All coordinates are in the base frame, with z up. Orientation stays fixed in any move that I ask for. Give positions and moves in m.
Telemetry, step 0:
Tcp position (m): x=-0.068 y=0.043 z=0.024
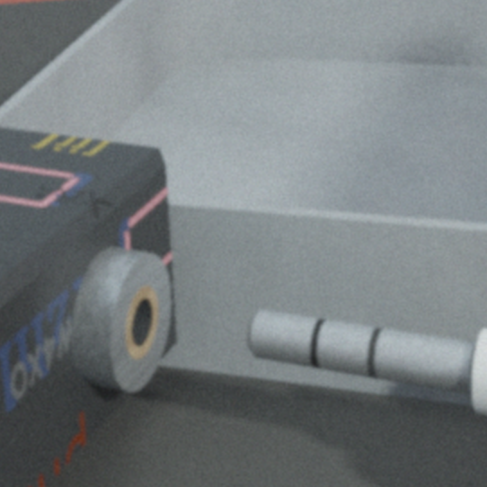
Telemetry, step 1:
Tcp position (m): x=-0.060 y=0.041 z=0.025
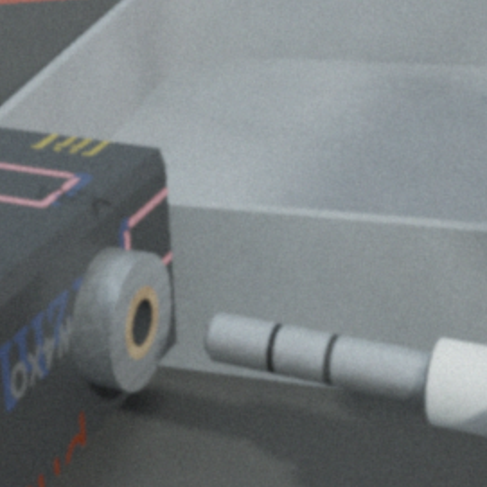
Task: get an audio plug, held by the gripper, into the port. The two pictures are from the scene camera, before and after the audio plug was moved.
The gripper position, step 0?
x=-0.068 y=0.043 z=0.024
